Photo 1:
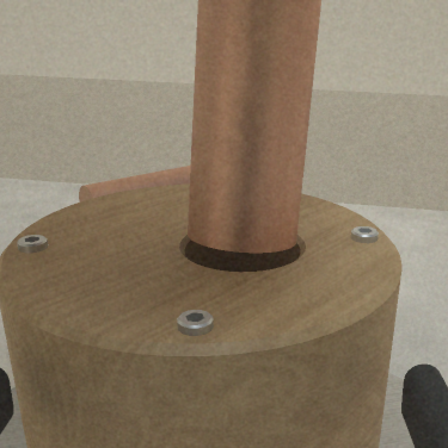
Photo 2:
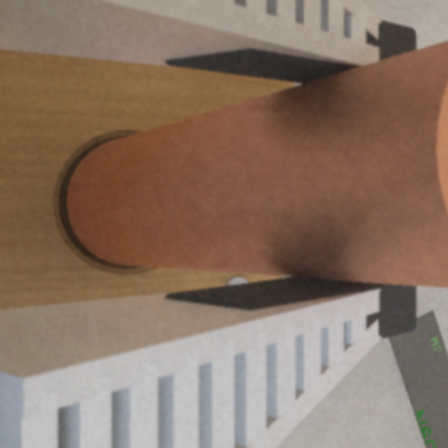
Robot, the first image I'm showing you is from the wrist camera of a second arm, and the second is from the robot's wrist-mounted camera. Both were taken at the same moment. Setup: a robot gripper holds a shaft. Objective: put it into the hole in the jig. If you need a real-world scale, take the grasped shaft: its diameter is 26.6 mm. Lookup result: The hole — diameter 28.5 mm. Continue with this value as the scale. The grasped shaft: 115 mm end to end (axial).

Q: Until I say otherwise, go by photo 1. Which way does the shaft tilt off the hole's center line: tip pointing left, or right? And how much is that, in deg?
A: 4.0° left
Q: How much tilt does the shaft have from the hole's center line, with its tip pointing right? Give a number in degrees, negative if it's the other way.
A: -4.0
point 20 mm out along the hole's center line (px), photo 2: (150, 201)
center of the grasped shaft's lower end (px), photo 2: (130, 201)
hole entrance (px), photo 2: (129, 202)
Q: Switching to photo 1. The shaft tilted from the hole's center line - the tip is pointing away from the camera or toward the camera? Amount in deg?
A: 7.4° toward
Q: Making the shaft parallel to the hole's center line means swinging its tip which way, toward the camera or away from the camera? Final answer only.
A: away
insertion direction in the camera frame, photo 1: [-0.02, 0.89, 0.45]
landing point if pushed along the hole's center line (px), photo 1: (242, 244)
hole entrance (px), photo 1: (242, 244)
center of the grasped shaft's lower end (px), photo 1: (242, 236)
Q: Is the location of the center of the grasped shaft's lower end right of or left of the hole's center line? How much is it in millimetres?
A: 0.2 mm left
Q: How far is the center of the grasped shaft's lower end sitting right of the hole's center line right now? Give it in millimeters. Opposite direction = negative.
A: -0.2
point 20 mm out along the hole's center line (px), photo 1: (243, 165)
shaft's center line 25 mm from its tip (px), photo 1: (249, 132)
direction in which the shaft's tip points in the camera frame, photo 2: [-0.56, 0.06, 0.83]
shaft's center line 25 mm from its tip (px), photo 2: (177, 196)
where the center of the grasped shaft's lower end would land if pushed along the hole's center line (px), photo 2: (128, 201)
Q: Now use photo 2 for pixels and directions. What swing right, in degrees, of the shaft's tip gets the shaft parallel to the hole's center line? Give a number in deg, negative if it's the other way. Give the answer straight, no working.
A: 8.2
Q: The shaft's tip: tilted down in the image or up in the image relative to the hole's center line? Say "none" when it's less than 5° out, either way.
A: none
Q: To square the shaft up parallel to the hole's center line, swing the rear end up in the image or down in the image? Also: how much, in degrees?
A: 2.0° down
